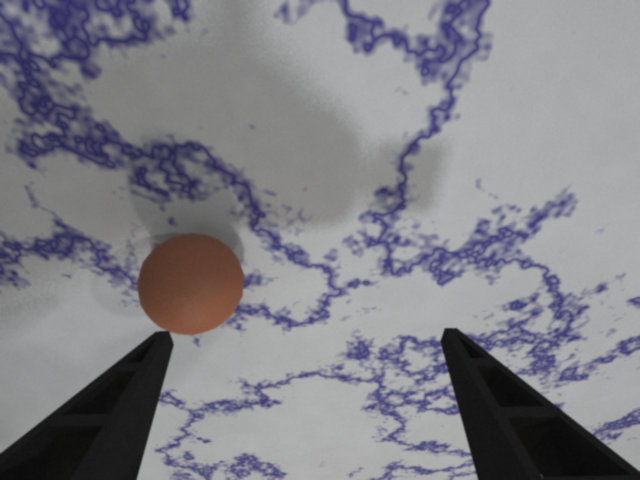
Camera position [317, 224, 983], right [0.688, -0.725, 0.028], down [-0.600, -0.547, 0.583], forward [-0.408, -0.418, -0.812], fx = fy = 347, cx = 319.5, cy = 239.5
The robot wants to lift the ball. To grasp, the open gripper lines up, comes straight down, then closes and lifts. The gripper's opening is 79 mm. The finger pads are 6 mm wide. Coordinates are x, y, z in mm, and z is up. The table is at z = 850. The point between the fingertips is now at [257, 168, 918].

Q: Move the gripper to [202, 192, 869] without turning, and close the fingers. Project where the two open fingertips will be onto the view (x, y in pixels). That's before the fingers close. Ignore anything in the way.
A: [94, 283] and [275, 282]

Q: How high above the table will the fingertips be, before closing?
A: 19 mm

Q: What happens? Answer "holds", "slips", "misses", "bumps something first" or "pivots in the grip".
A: holds
